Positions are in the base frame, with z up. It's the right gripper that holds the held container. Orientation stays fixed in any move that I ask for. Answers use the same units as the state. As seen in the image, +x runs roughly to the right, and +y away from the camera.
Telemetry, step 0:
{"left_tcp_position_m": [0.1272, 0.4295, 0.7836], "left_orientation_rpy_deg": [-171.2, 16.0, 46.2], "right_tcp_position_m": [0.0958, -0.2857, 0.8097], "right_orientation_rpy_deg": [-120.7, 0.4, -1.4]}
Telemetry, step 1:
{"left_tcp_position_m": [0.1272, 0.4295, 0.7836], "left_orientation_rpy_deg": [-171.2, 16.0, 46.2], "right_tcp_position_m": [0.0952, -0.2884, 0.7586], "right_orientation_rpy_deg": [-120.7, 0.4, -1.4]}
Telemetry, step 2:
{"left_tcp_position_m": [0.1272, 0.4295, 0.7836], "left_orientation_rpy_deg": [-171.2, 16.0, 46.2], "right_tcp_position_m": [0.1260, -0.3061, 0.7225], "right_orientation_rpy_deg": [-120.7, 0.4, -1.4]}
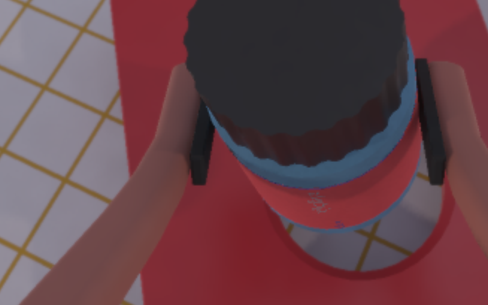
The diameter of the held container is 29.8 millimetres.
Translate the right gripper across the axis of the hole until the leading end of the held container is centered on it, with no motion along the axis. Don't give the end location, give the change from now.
[0.0046, -0.0003, 0.0000]

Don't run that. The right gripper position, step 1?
[0.0952, -0.2884, 0.7586]

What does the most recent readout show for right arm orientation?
[-120.7, 0.4, -1.4]
